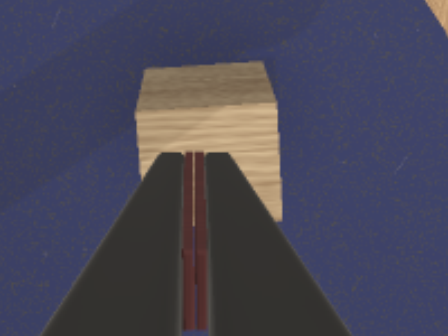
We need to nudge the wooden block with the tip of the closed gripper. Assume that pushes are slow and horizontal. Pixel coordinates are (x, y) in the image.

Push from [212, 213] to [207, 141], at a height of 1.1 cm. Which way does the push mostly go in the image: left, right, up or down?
up

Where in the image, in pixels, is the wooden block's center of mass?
[208, 138]

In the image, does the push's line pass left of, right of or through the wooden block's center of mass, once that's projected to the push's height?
Through it

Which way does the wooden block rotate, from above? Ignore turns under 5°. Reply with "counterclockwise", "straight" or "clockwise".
straight
